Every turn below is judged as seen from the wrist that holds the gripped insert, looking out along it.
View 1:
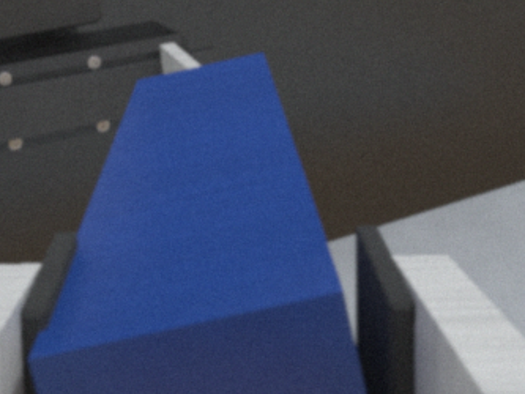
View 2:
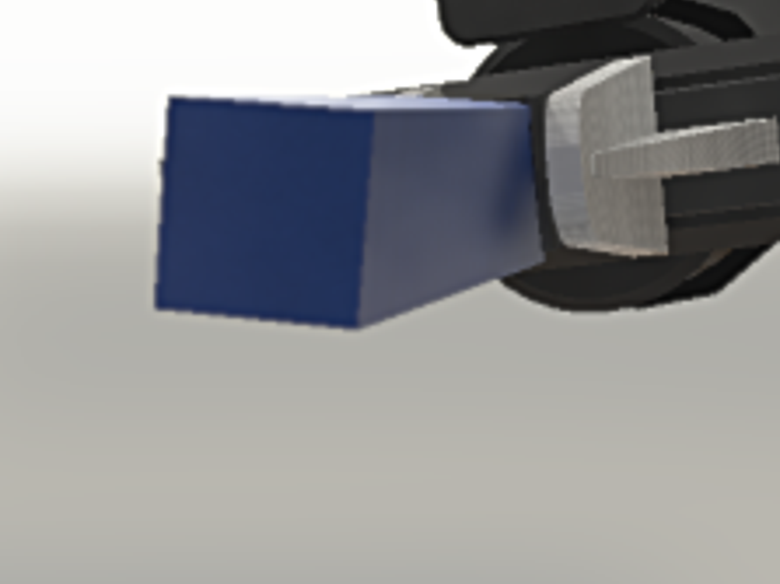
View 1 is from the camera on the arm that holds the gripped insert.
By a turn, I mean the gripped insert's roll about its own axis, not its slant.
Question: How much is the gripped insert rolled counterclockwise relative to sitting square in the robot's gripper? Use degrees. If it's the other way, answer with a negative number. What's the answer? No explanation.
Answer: 11.6
